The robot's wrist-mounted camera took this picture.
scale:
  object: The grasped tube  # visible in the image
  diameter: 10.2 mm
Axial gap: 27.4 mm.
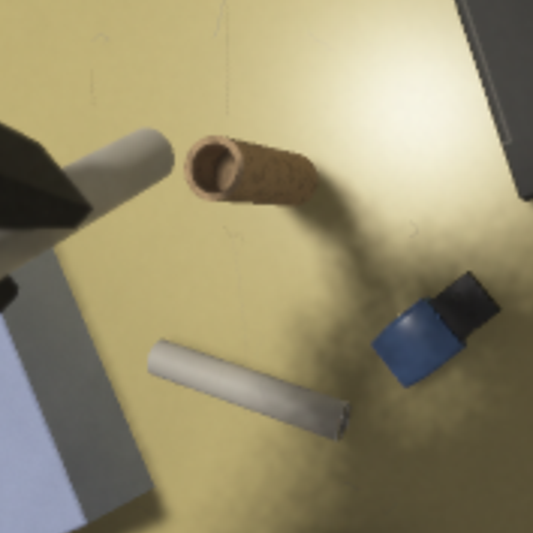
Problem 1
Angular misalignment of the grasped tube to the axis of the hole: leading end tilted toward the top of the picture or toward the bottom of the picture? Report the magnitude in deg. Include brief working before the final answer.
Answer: Leading end at (150, 154)
30 mm back along its center line: (50, 210)
If it were straight, that would be at (52, 139)
The difference has a component of 70.9 px toward the bottom of the picture
At about 6.45 px/mm, that's 70.9 / 6.45 = 11.0 mm
Its tail end leans asin(11.0 / 30) = 22° that way, so its leading end points toward the top of the picture
Answer: up, 22°
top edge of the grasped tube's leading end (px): (149, 128)
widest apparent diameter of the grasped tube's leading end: 55 px
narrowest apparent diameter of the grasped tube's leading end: 44 px
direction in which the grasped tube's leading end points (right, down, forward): [0.42, -0.36, 0.83]
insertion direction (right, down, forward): [0.39, 0.00, 0.92]
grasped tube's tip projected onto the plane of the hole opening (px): (214, 164)
